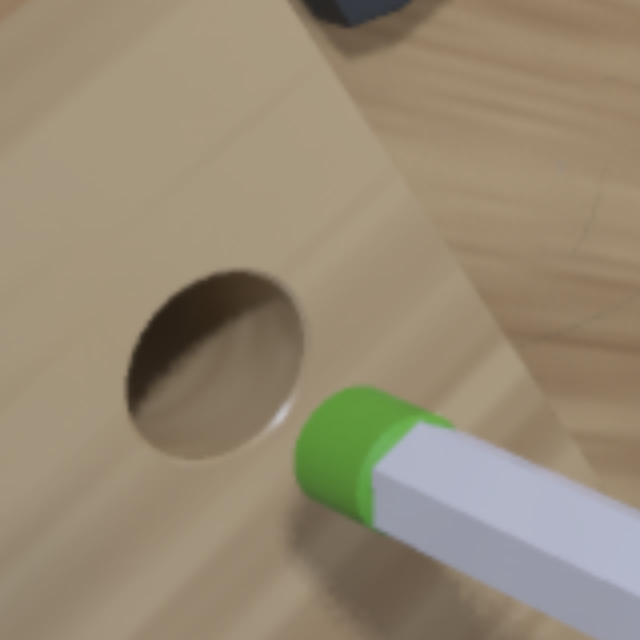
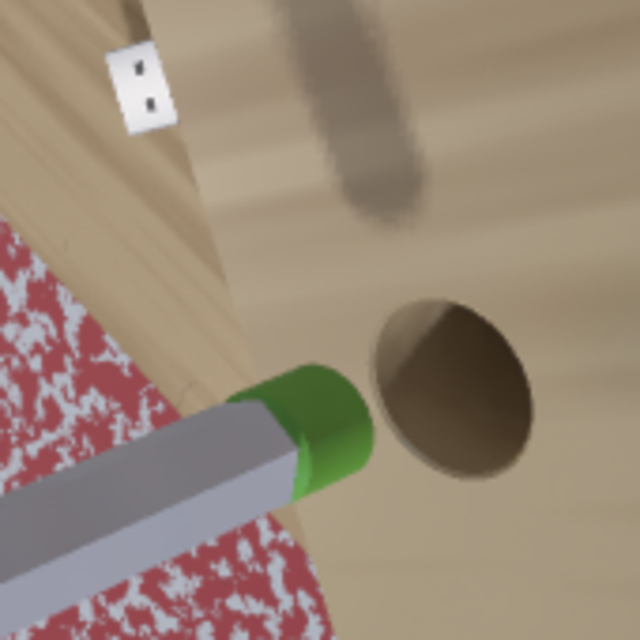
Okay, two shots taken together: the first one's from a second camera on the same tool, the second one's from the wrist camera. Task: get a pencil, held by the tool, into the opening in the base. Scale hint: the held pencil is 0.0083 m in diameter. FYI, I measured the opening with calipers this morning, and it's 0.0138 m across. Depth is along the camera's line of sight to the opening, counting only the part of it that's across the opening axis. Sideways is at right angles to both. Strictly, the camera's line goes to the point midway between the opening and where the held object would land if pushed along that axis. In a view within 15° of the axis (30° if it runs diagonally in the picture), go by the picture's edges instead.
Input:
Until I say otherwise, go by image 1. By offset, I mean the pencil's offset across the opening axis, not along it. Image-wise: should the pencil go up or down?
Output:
Up

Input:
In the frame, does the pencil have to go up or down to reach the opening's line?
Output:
It has to go up in the frame.

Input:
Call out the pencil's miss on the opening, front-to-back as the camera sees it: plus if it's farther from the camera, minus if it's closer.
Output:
+1 mm
